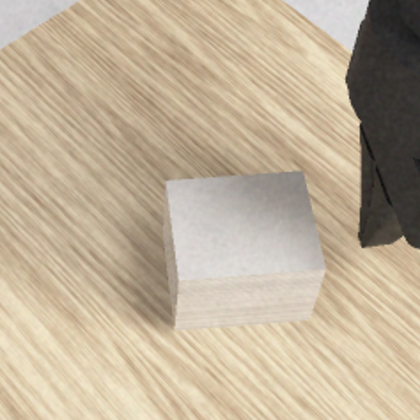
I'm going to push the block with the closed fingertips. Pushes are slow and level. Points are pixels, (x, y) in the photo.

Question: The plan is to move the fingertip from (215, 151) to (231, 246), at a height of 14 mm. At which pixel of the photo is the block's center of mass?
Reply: (238, 251)

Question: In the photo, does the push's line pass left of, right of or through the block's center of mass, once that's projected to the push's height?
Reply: Through it

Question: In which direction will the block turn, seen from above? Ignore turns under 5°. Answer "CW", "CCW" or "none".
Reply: none
